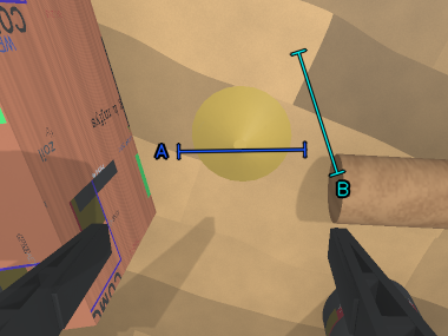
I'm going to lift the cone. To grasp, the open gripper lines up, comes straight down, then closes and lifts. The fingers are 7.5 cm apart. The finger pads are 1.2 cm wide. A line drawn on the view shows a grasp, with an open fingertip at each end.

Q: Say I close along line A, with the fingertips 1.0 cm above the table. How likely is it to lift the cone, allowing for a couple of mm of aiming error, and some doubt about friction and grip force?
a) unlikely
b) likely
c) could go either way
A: a
